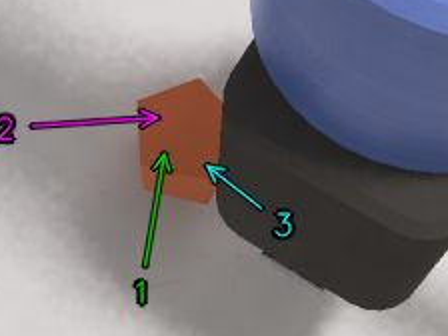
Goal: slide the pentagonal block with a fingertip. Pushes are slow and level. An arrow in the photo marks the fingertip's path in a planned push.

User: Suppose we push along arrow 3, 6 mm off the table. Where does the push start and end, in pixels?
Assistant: From (261, 208) to (207, 166)

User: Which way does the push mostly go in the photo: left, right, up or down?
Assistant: left

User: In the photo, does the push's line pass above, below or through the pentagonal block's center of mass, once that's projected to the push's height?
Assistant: Through it

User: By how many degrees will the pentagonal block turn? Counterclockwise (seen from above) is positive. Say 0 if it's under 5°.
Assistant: 0
